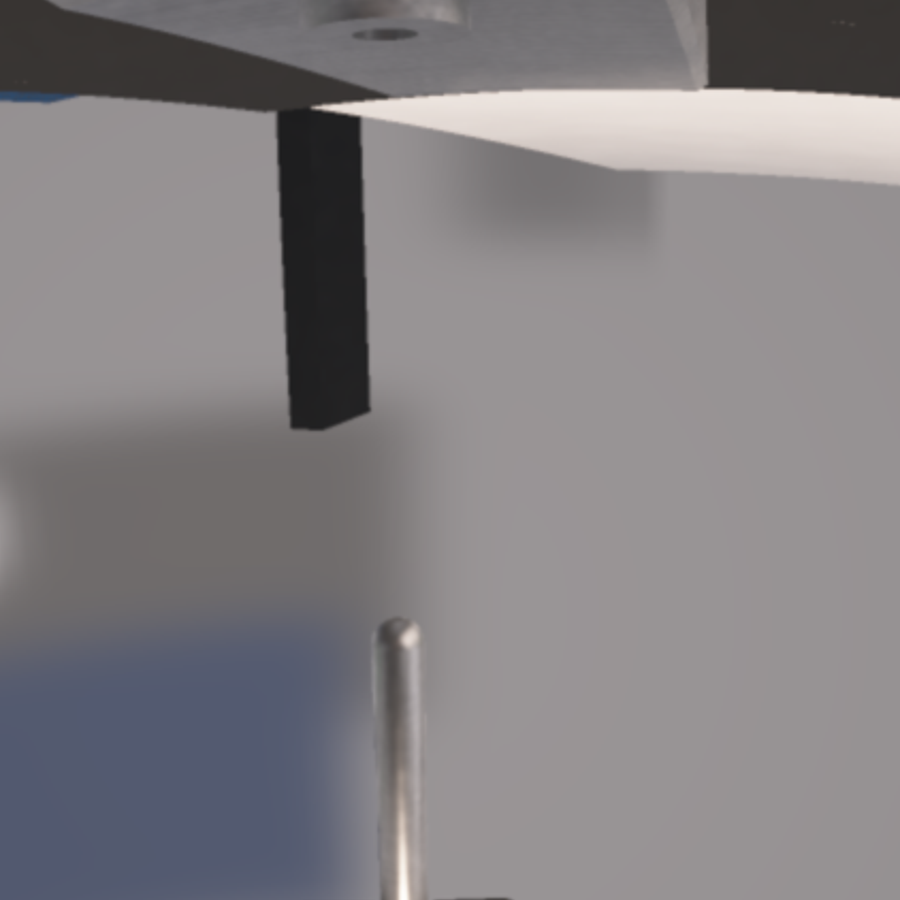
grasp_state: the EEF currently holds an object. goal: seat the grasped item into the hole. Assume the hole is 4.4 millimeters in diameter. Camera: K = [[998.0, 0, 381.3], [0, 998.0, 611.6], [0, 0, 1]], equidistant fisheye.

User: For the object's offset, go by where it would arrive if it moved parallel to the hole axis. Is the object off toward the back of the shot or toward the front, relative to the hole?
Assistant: Toward the back
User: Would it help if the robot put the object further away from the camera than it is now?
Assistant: No
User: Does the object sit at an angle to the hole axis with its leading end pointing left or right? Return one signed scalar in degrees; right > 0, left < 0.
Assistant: 0
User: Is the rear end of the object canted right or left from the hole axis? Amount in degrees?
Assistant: 0 deg
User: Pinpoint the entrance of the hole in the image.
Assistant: [385, 34]
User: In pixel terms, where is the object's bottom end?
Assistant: [397, 619]
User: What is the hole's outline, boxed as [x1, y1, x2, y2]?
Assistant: [351, 28, 418, 40]
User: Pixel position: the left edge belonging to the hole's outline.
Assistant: [351, 35]
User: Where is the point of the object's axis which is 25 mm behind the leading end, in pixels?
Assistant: [403, 881]
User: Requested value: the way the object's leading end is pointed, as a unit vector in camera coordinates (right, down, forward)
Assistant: [-0.03, -0.93, -0.38]
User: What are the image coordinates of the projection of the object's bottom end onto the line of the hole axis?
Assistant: [401, 634]
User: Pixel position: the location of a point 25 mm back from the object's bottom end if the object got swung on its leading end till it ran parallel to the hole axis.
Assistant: [403, 881]
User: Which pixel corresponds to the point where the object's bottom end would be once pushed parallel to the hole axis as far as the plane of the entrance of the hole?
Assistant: [381, 42]
